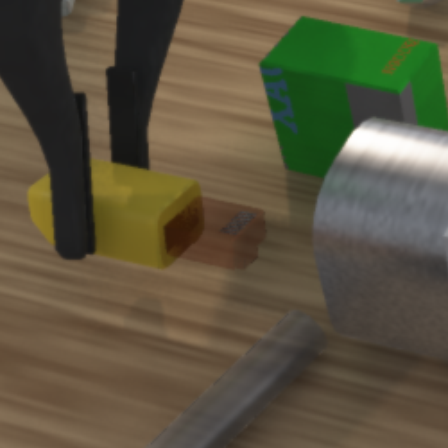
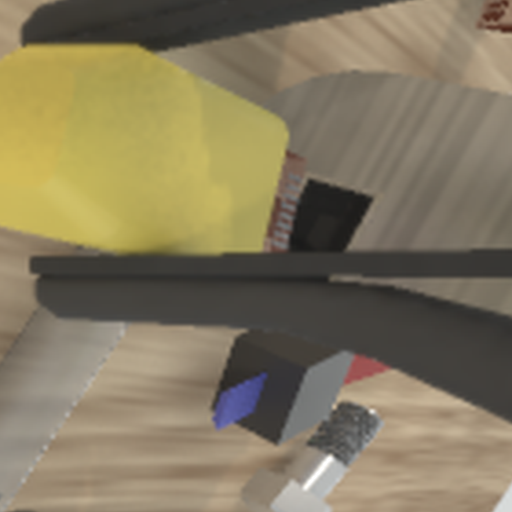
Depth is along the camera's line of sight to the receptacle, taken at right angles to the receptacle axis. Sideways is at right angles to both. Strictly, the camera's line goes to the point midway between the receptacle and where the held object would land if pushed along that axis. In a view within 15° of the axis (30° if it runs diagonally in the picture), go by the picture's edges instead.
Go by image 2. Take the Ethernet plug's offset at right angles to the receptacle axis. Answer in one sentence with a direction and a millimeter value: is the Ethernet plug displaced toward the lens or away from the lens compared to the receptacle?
It is displaced 2 mm toward the lens.
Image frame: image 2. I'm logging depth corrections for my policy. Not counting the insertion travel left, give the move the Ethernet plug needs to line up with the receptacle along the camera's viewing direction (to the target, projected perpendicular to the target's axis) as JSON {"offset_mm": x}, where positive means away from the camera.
{"offset_mm": 2}
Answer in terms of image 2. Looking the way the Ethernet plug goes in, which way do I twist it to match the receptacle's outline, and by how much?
Clockwise, 12.6°
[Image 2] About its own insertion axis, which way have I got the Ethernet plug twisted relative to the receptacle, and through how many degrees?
Counterclockwise, through 12.6 degrees.
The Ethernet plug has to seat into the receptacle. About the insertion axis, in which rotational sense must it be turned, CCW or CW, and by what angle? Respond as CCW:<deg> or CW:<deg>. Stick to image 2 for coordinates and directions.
CW:12.6
